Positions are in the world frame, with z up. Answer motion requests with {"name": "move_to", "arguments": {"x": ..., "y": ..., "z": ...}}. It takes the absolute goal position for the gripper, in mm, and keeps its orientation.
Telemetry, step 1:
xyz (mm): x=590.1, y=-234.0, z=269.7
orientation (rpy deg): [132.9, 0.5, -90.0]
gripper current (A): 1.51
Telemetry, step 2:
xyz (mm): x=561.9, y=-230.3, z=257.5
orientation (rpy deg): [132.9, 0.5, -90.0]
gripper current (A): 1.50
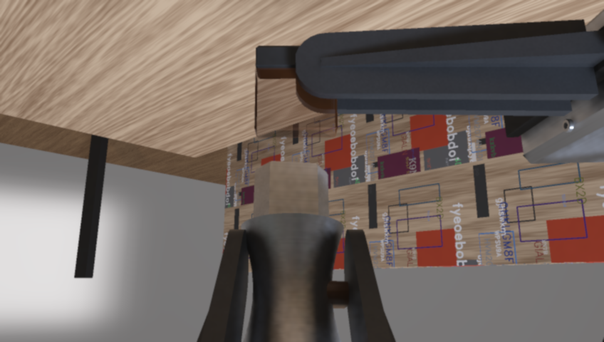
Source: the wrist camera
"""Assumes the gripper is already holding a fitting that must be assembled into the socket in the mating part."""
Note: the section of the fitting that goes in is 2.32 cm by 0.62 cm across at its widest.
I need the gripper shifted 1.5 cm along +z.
{"name": "move_to", "arguments": {"x": 561.9, "y": -230.3, "z": 272.5}}

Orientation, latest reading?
[132.9, 0.5, -90.0]

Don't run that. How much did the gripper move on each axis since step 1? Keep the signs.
x=-28.2, y=3.7, z=-12.2
